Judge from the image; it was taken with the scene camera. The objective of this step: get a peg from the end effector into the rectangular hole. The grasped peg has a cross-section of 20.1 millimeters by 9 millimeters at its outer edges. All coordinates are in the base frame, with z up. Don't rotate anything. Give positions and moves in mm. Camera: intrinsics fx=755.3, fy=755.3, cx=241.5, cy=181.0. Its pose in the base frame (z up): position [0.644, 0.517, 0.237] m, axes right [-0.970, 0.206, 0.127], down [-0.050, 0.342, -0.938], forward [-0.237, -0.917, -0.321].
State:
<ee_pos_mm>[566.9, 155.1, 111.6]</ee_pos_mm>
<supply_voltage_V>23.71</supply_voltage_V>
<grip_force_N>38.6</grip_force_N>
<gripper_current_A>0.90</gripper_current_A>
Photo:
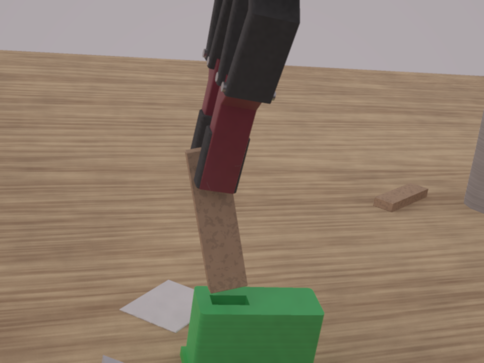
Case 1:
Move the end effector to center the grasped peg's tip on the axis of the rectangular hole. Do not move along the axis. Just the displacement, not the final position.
[-2.1, -0.2, 0.0]
